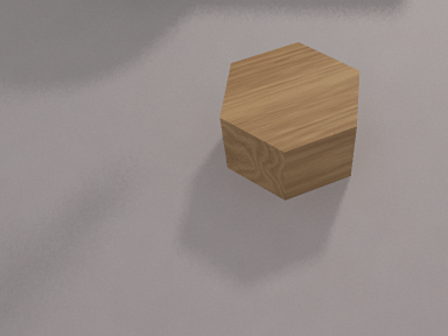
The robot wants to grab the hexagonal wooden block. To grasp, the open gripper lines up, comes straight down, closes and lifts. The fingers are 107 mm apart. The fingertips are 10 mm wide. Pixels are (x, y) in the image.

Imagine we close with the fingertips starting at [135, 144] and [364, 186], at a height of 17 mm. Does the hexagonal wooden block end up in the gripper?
No.
